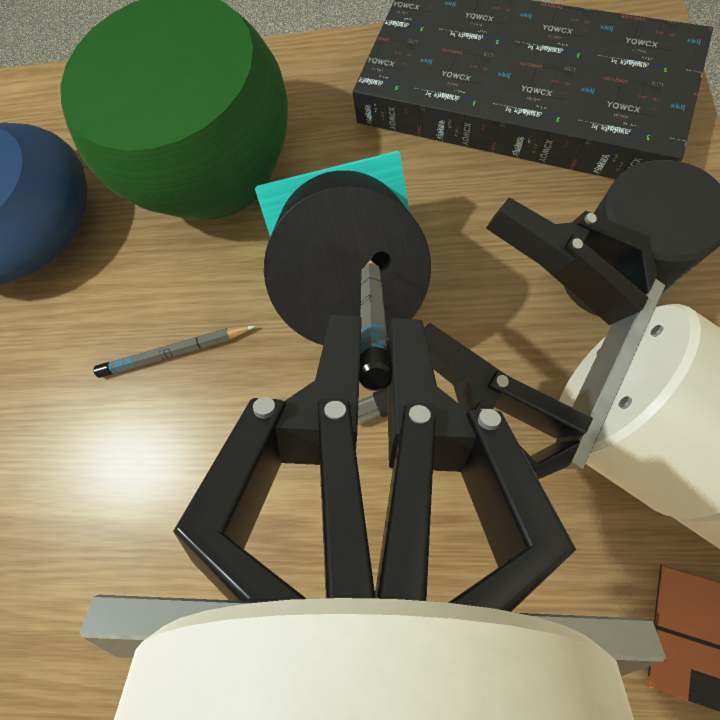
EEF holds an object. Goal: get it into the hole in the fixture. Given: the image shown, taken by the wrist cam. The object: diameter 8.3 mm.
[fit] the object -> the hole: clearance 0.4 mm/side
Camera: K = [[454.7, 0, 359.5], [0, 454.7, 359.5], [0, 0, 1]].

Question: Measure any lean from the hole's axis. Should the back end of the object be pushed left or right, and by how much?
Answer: Right, 3.6°
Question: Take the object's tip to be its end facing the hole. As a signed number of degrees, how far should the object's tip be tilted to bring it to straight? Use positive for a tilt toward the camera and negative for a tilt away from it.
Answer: +2.5°
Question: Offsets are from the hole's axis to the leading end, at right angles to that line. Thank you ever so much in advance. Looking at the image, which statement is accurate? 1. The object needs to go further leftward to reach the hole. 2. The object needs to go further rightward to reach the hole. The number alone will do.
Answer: 2
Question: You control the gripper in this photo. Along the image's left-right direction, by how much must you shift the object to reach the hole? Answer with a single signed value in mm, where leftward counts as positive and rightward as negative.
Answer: -4.6 mm
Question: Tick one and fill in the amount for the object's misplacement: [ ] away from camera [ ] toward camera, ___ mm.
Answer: Toward camera, 3.5 mm
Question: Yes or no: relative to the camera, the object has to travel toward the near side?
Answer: No
